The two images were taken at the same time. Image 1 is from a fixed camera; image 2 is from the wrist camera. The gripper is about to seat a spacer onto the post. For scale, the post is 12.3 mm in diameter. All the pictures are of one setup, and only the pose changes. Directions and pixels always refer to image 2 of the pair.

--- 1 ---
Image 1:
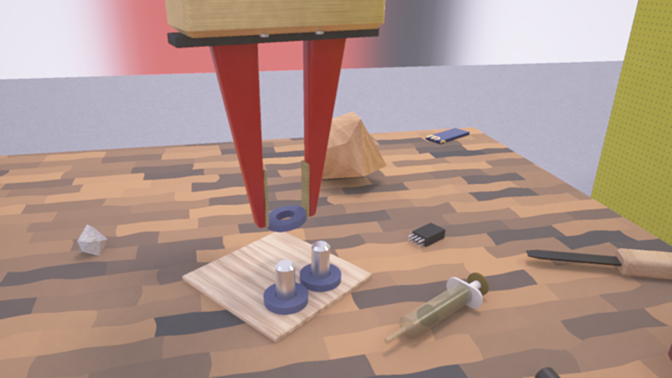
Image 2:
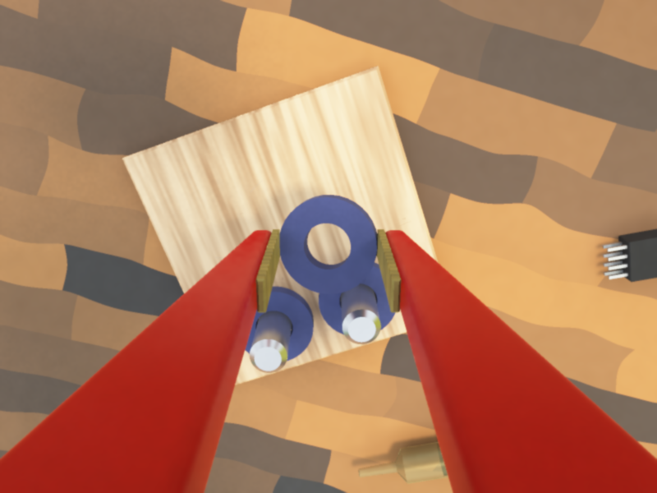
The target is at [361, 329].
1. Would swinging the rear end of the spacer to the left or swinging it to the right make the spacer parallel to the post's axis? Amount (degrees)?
Right, 9°
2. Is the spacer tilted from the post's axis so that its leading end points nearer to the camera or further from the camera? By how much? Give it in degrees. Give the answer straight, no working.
Further, 5°

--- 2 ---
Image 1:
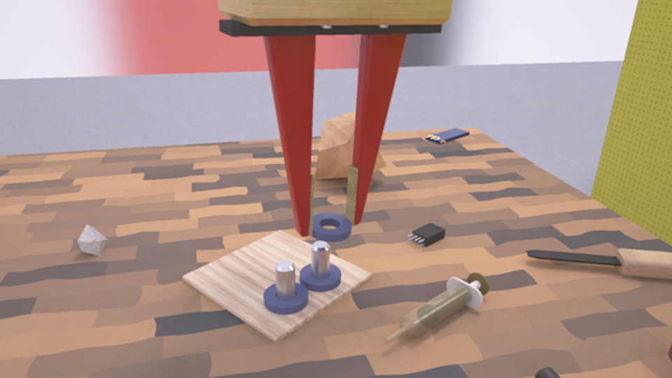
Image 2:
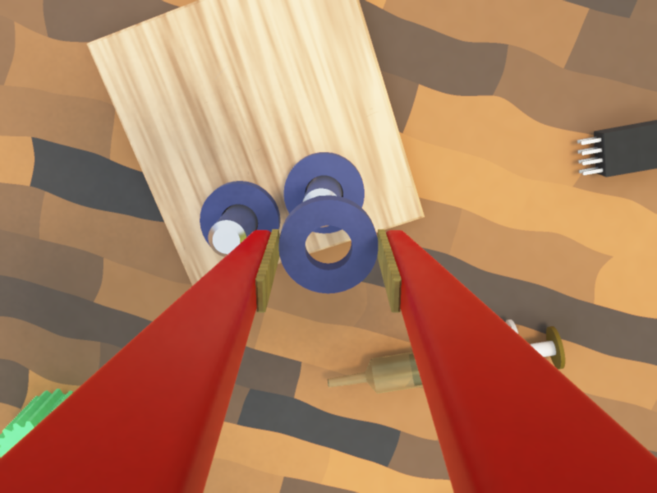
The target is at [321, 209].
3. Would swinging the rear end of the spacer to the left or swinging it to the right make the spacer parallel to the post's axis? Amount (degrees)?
Left, 3°
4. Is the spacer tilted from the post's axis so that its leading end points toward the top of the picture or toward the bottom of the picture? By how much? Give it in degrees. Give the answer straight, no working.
Up, 3°

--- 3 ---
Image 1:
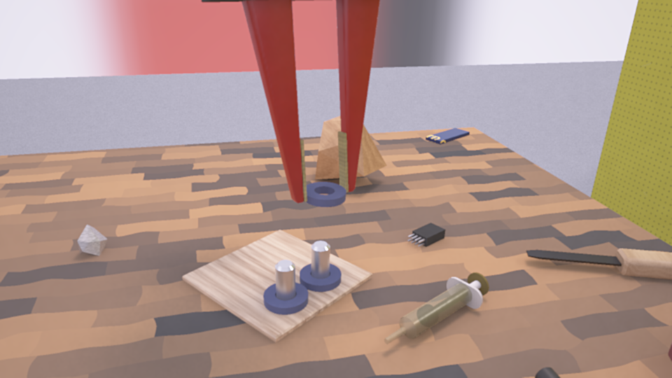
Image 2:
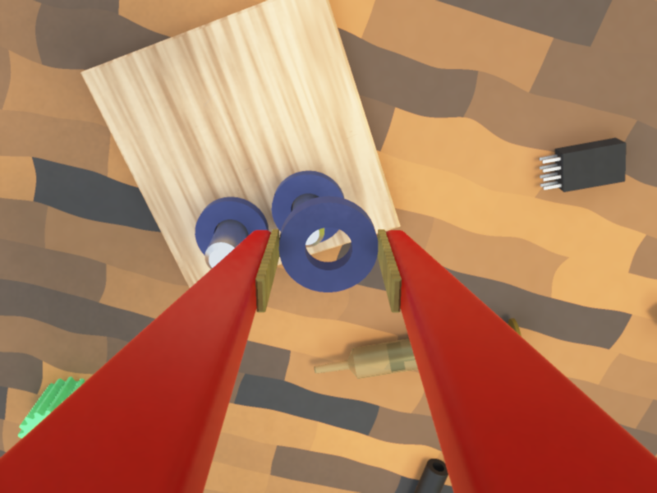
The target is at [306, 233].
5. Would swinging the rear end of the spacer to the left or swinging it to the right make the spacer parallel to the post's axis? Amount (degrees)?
Left, 2°
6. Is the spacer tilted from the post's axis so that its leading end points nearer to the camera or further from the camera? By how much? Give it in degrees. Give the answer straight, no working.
Nearer, 1°

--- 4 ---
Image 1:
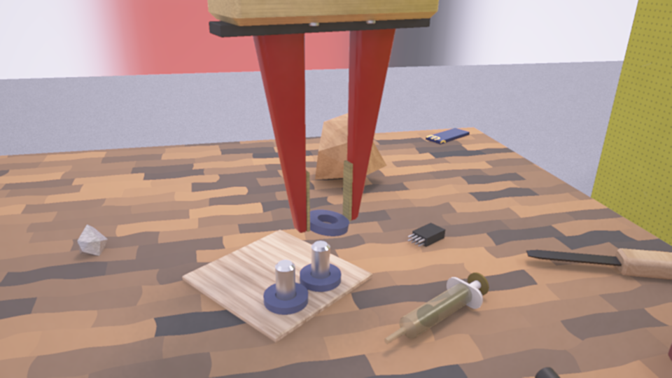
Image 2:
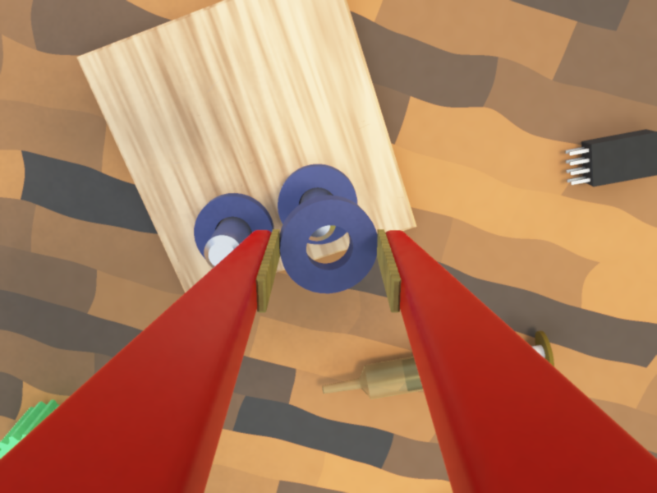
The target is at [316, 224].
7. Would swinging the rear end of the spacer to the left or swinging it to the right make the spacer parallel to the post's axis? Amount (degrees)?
Left, 9°
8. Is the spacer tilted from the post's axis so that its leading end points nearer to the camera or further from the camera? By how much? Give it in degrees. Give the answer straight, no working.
Nearer, 1°

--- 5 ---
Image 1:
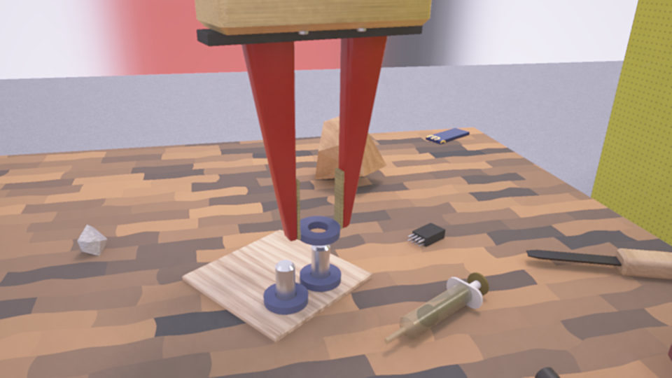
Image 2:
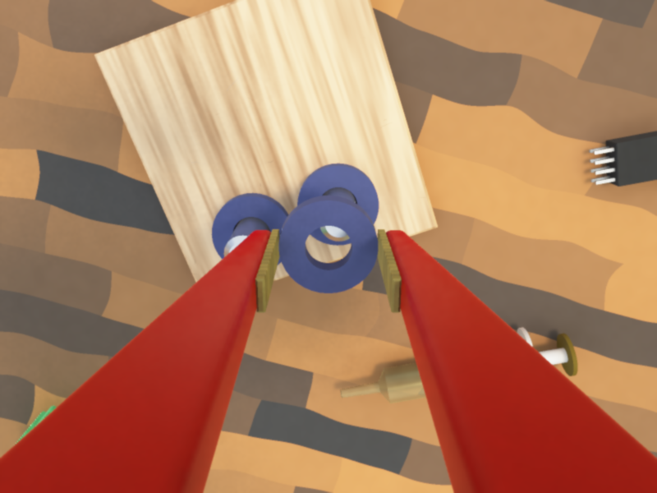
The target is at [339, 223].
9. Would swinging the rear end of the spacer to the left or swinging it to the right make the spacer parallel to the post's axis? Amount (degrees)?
0°
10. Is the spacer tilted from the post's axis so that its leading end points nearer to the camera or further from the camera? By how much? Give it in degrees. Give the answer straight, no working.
Nearer, 3°
